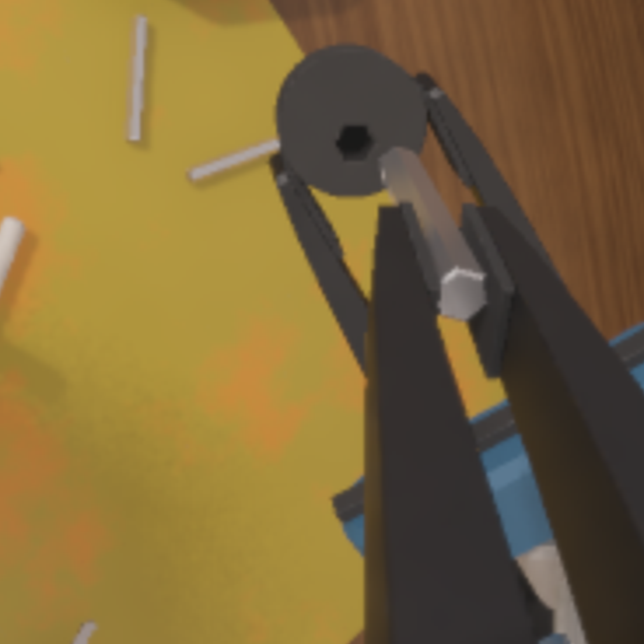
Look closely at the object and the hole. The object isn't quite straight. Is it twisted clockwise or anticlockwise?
clockwise
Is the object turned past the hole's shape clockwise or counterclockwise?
clockwise
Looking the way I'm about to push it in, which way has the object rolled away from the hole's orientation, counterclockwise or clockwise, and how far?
Clockwise, 16°.
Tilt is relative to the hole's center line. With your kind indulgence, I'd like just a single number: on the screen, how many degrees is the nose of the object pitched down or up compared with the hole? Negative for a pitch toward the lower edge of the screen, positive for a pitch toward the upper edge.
+5°
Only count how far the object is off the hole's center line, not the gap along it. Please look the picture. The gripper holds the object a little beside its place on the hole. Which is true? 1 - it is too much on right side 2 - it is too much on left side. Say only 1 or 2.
1
